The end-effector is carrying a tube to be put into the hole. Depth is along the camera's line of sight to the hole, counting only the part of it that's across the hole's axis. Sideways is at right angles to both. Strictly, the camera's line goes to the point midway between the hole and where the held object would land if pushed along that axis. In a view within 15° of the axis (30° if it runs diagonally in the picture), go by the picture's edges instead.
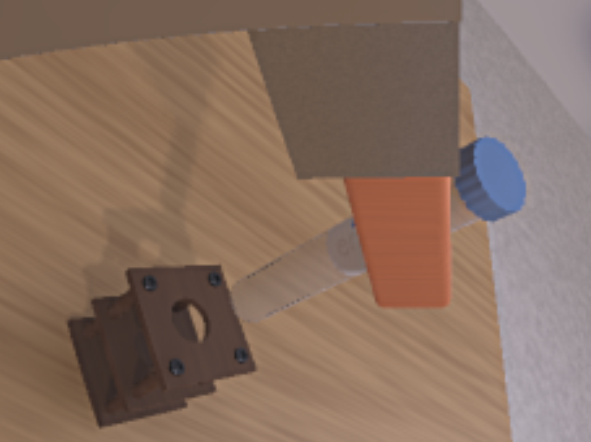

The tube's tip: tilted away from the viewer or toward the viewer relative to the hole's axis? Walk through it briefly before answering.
Tip at [247, 301]
50 mm back along its center line: [362, 242]
If it were straight, that would be at [382, 219]
The difference has a component of 23.9 px toward the viewer
At about 2.13 px/mm, that's 23.9 / 2.13 = 11.2 mm
Its rear end leans asin(11.2 / 50) = 13° that way, so its tip points away from the viewer
Answer: Away

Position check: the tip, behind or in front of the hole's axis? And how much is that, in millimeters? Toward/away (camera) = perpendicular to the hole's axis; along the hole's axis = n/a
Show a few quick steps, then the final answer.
Tip at [247, 301], hole at [190, 320]
Gap along the axis ≈ 27.4 mm
Pushed straight in, it lands at [191, 337]
Its miss has a component of 8.6 px toward the viewer
Scale that way ≈ 2.35 px/mm
Offset = 8.6 / 2.35 = 3.7 mm
Answer: In front, 3.7 mm
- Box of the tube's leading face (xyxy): [230, 281, 264, 321]
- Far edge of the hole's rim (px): [205, 311]
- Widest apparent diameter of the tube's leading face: 41 px
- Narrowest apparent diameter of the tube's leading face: 33 px
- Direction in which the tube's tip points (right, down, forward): [-0.73, 0.29, 0.61]
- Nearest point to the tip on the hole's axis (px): [246, 283]
